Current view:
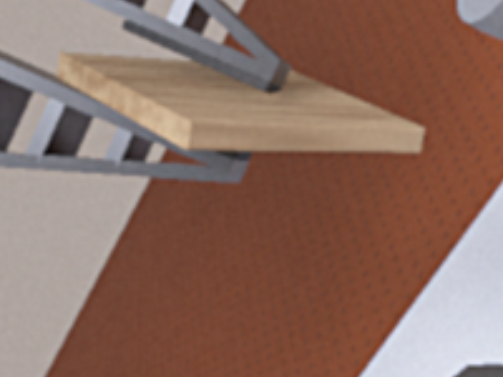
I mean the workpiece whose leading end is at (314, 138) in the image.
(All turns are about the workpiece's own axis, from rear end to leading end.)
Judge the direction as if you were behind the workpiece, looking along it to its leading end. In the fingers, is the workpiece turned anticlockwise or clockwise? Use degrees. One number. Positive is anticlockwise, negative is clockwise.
-18
